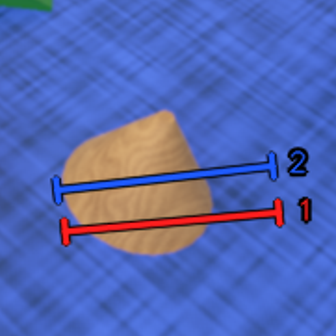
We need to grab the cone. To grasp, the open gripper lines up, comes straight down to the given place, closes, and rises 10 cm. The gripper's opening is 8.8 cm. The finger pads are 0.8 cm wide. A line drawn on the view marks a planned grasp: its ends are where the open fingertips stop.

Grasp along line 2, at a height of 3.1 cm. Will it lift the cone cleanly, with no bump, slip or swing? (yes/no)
no
